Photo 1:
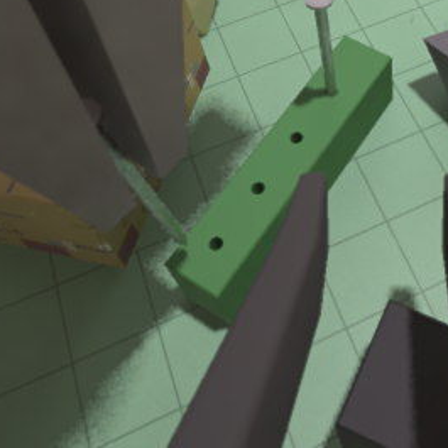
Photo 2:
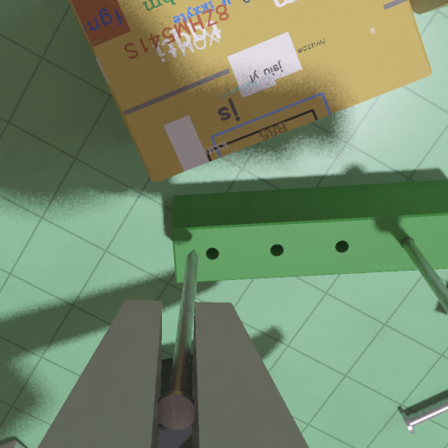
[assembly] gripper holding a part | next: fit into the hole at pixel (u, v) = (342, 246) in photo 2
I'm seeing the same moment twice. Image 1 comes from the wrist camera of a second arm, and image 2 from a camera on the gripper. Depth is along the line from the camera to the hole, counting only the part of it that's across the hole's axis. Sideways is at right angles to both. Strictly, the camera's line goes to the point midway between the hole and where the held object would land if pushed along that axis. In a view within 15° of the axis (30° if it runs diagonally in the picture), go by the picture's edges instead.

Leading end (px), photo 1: x=186, y=244
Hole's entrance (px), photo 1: x=296, y=137
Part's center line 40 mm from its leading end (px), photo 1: x=120, y=162
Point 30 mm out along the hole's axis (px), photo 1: x=280, y=67
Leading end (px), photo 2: x=193, y=250
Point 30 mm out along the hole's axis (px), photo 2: x=375, y=316
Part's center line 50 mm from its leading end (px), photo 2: x=178, y=384
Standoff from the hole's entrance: 4.3 mm
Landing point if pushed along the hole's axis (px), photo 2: x=193, y=241
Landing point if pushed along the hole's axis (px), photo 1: x=191, y=252

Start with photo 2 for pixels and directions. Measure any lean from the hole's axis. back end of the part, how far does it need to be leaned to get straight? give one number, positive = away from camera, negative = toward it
+2.5°

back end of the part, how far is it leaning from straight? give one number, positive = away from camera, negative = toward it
-2.5°

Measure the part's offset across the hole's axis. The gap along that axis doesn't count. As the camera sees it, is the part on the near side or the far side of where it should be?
the near side

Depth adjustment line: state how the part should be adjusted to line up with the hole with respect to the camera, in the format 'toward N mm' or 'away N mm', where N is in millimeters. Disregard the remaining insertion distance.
away 10.3 mm

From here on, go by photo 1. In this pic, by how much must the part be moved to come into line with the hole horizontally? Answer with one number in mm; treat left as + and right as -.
-31.5 mm

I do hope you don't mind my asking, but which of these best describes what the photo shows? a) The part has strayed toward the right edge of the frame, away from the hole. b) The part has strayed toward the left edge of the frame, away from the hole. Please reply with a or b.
b

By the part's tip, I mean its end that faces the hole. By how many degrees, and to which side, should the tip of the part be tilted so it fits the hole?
3.7° to the left

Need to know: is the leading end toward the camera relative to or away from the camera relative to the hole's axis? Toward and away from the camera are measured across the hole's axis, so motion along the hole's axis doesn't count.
Toward

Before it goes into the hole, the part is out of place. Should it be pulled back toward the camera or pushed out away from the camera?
Pushed out
